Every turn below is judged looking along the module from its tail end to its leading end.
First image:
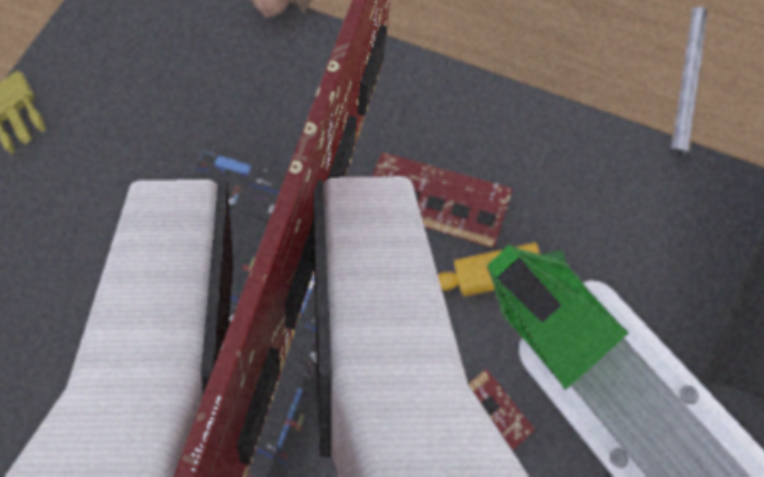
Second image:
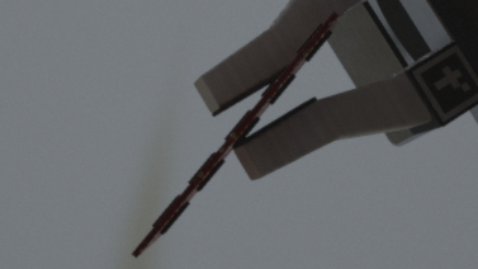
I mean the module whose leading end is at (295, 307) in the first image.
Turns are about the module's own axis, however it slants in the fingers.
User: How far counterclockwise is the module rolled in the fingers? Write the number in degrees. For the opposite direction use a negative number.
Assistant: -19

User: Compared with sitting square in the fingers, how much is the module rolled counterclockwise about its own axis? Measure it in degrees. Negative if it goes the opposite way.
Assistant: -19
